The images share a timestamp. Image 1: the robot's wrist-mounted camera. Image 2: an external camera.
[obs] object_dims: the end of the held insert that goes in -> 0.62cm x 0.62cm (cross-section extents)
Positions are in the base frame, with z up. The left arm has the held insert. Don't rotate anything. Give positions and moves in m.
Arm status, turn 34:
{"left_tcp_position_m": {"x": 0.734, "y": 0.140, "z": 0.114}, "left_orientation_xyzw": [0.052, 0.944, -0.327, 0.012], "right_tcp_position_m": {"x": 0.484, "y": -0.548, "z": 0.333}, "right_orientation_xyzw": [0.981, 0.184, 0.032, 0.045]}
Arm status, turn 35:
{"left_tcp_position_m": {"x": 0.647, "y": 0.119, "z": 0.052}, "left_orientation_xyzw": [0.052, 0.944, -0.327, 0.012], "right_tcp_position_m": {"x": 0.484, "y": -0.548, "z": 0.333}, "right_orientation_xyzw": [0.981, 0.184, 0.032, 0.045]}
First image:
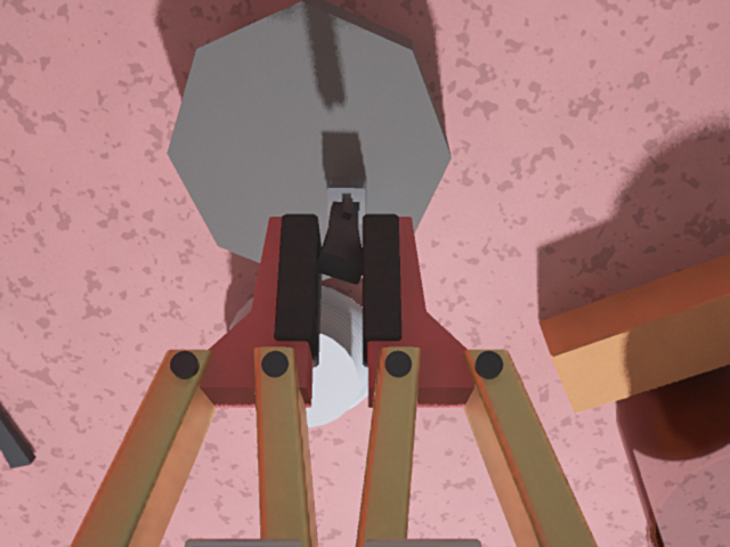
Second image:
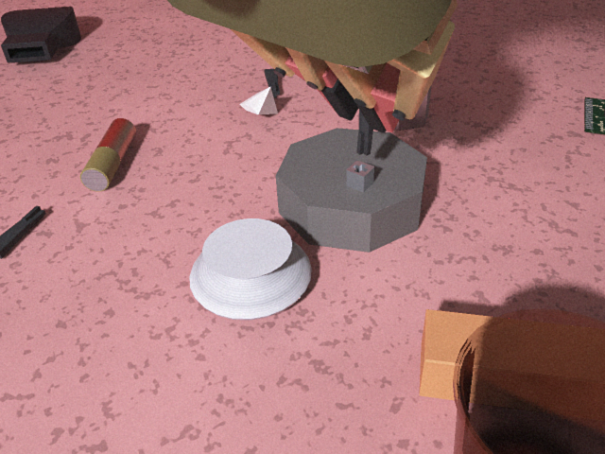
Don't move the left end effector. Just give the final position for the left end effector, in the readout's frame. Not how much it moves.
{"x": 0.647, "y": 0.119, "z": 0.052}
